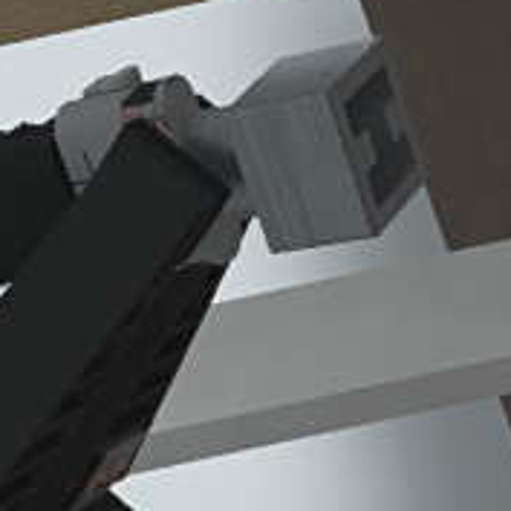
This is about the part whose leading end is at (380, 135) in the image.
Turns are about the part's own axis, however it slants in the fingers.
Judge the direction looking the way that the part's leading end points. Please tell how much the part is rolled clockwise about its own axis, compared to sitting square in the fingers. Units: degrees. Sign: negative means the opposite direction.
+11.4
